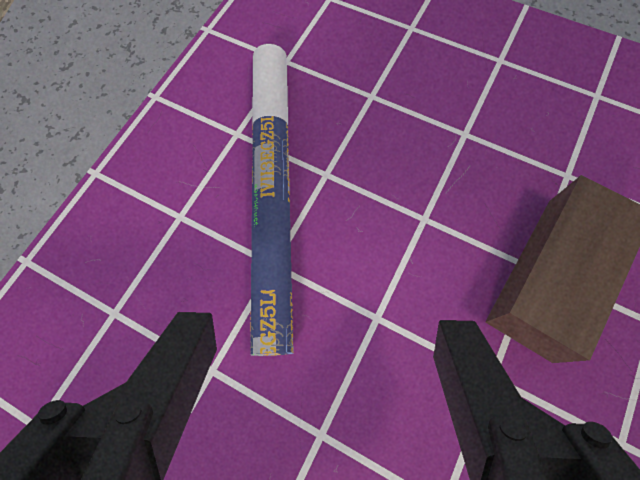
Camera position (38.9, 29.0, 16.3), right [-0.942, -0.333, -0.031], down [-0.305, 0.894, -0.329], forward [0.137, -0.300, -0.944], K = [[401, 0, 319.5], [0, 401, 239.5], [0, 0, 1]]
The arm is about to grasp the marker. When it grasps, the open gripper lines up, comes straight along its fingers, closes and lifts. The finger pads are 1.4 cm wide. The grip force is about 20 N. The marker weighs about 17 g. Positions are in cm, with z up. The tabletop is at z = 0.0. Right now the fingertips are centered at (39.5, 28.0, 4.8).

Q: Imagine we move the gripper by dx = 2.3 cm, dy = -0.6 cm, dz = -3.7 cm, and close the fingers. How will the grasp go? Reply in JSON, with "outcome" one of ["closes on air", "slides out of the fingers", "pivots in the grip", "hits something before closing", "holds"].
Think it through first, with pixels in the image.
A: Open fingertips: (194, 308) and (356, 313)
Their height above the table: 1.1 cm
Way in: clear.
The fingers overlap it by 1.4 cm from their tips.
Width at the pads: 1.5 cm
Once gripped, the pads press on it about 5° from head-on.
Weight: about 17 g
Center of mass: (270, 185)
The pads can hold that.
Answer: {"outcome": "holds"}

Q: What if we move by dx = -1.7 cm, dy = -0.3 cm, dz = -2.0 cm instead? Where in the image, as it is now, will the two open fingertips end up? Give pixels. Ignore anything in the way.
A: (281, 349) and (473, 355)

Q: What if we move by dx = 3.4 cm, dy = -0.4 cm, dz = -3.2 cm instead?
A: (160, 302) and (326, 307)
